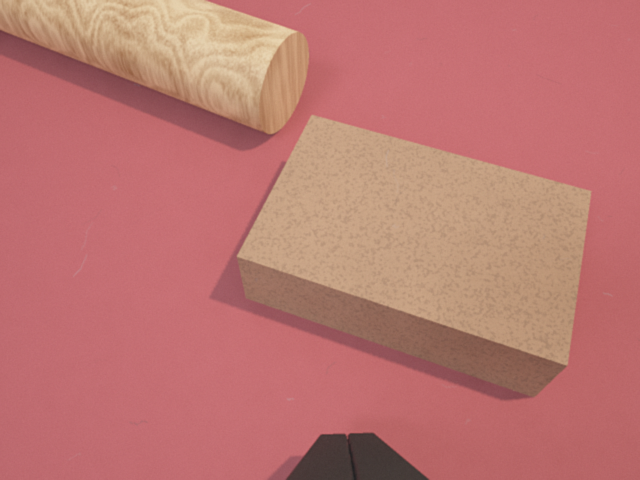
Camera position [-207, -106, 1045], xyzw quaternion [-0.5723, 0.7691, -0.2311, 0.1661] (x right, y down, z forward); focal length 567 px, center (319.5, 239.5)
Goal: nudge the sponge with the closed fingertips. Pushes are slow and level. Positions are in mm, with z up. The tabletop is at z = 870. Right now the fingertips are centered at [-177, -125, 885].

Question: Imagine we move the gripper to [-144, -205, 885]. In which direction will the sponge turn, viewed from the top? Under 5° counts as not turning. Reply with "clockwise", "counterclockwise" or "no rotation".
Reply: counterclockwise

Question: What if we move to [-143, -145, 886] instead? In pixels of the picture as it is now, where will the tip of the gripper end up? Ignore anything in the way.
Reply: [376, 323]
